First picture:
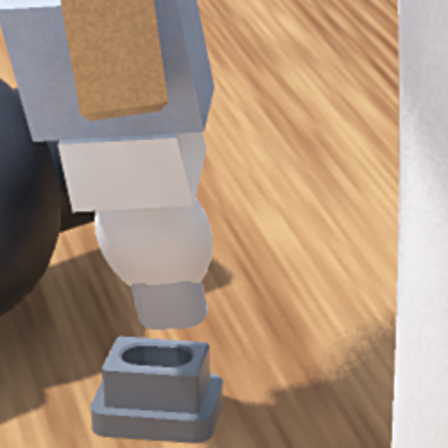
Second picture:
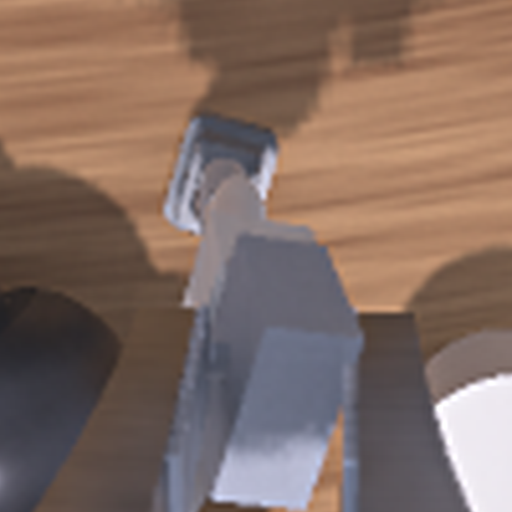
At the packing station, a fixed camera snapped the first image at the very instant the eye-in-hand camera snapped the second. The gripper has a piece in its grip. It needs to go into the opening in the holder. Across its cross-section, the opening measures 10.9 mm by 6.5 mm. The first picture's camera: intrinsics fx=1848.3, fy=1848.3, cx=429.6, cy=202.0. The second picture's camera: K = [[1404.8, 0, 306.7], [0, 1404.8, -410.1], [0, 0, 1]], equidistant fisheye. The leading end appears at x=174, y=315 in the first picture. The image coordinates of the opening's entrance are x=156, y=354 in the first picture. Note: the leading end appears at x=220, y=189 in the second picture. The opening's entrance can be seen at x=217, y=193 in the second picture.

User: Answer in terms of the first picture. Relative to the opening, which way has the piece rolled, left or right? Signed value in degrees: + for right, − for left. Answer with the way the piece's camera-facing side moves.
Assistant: 2
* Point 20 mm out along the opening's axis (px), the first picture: x=152, y=237
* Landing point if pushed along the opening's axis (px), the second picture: x=223, y=176
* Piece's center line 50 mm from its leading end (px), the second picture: x=273, y=377
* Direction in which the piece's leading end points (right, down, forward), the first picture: [0.10, 0.79, 0.61]
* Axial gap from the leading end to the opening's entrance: 7.0 mm
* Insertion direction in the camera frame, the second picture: [0.02, 0.14, 0.99]
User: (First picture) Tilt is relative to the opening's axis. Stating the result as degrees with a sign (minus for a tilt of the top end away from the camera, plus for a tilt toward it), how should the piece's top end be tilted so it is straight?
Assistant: -12°
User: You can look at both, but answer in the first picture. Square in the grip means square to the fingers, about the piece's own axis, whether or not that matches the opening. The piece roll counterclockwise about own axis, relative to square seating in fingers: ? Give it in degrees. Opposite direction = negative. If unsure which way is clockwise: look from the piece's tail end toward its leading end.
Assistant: -15
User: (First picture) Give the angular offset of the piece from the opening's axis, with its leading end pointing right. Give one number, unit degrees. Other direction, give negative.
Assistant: 9
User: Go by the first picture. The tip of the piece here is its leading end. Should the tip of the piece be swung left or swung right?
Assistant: It should be swung left.
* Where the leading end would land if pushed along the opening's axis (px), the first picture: x=175, y=356
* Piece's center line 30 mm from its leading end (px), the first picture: x=135, y=158
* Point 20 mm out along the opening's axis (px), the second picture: x=205, y=234
